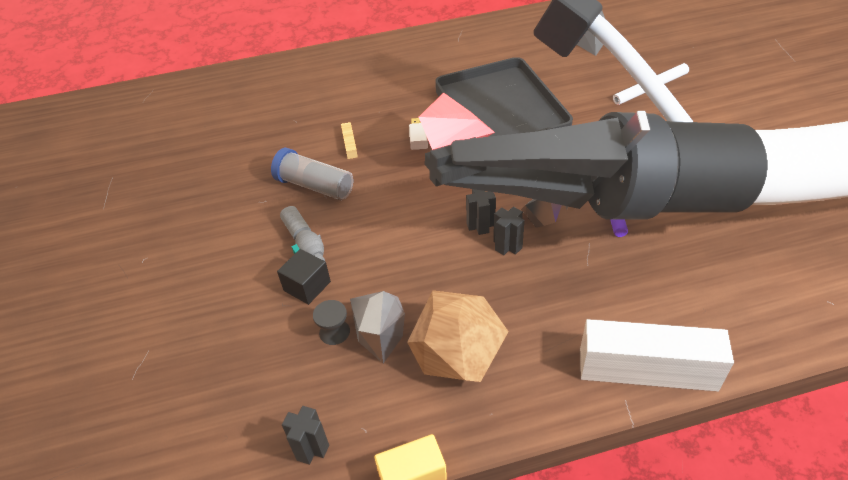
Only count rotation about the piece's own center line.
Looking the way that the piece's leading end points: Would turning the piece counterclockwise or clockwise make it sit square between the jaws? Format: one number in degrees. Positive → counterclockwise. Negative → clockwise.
24
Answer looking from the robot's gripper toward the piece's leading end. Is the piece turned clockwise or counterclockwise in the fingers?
clockwise
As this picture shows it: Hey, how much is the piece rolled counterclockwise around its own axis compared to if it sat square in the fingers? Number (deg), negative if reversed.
24
